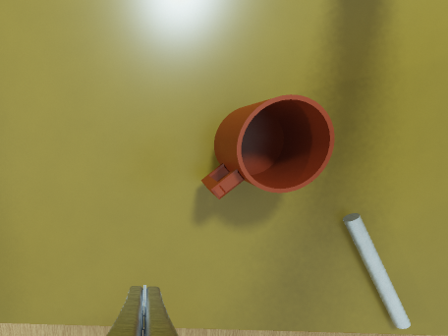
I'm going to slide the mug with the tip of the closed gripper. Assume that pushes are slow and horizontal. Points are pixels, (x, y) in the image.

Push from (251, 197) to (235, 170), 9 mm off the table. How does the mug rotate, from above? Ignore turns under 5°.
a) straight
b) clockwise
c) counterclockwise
b
